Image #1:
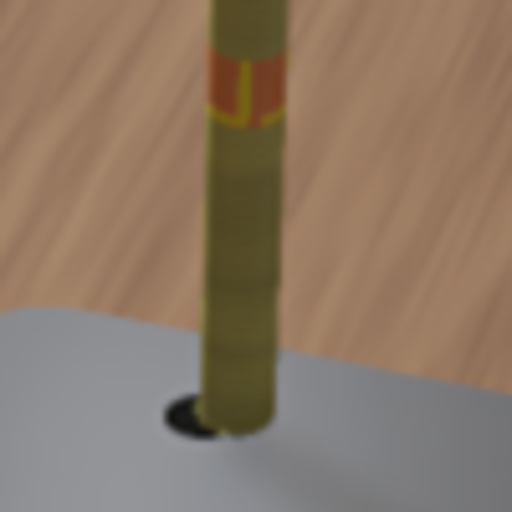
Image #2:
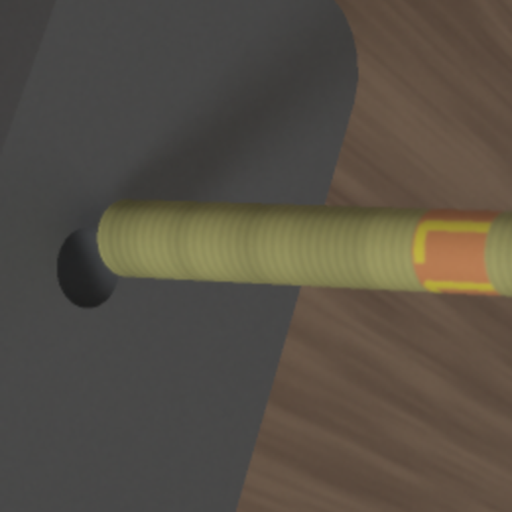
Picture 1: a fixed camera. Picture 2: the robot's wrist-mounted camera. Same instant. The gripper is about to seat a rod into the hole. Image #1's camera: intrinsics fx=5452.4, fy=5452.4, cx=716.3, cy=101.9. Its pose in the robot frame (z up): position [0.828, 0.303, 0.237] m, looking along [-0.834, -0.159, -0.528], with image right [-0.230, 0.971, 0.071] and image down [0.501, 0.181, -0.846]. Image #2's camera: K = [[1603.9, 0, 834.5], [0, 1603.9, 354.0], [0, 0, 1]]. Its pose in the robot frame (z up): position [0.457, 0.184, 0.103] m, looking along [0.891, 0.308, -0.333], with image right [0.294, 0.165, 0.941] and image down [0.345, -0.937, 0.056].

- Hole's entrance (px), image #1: [203, 416]
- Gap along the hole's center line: 1.2 mm
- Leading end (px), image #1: [236, 417]
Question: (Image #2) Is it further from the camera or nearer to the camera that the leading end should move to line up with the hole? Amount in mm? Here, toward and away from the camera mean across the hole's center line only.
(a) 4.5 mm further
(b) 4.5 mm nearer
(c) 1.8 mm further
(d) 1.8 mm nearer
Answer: d
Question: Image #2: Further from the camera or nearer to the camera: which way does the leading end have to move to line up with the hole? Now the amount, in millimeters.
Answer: Nearer, 1.8 mm
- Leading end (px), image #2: [123, 237]
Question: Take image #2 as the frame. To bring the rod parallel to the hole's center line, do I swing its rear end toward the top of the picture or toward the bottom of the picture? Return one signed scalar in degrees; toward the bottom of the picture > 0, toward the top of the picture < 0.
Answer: 0
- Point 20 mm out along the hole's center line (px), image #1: [209, 170]
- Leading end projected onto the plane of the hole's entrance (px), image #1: [236, 431]
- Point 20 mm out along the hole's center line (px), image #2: [337, 279]
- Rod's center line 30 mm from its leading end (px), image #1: [248, 39]
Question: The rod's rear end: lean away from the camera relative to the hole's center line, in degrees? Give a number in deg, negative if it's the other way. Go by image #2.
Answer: 0
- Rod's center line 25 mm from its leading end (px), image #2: [438, 250]
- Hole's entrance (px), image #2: [88, 267]
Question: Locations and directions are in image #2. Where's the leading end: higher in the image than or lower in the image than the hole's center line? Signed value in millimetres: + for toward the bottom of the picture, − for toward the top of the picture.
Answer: -2.1
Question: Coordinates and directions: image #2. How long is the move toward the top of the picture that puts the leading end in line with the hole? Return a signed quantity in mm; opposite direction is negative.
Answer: -2.1
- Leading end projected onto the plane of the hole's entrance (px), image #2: [109, 237]
